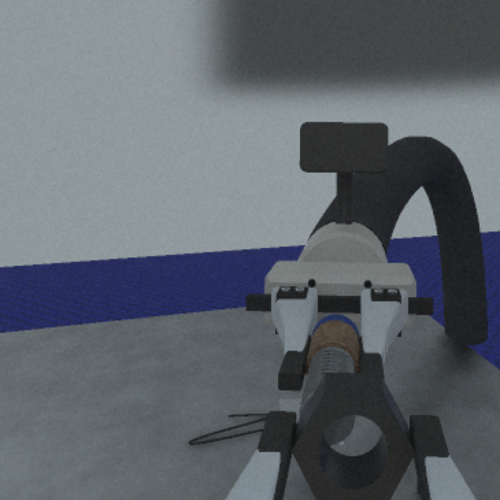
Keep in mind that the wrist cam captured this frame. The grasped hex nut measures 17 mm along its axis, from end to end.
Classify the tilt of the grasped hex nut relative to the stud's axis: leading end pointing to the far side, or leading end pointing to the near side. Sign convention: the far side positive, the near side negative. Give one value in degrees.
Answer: 5
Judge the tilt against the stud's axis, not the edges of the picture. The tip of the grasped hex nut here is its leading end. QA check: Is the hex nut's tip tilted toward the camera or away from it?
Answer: The tip is tilted 5° away from the camera.
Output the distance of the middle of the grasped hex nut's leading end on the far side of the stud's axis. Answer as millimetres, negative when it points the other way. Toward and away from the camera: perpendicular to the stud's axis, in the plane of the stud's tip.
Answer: -1.1
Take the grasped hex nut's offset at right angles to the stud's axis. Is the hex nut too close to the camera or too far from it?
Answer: Too close
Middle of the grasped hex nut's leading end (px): (352, 422)
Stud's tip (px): (327, 418)
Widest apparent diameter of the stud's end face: 54 px
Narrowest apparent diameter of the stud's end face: 52 px
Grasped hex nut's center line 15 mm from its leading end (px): (353, 448)
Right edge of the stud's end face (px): (353, 420)
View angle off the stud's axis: 30 deg
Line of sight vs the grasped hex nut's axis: 26 deg
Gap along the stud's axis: 3.5 mm
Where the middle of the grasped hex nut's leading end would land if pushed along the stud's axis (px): (352, 416)
